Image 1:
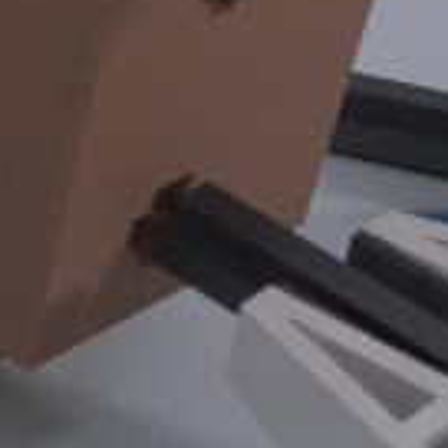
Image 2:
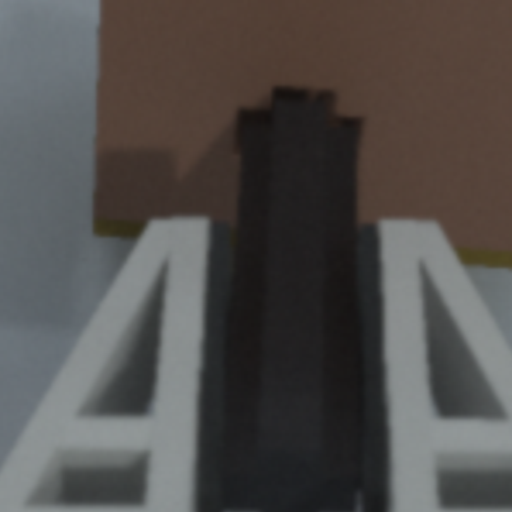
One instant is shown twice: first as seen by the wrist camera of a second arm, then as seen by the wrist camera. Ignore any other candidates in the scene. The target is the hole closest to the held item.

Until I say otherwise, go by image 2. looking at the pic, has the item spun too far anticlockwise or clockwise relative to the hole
anticlockwise
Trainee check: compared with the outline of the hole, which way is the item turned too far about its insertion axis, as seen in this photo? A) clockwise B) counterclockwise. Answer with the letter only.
B
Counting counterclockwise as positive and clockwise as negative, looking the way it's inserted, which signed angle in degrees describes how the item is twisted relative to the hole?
6°
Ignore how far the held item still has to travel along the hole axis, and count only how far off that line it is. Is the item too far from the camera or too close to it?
Too close to the camera, by 1.3 mm.
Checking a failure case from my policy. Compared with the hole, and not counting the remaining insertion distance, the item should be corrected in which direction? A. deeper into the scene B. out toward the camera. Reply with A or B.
A
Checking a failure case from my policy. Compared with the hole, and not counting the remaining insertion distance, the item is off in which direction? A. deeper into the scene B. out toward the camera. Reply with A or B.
B
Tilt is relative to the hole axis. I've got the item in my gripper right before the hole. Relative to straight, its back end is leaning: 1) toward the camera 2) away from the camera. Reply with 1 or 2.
1
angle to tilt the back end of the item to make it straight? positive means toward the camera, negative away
-2°
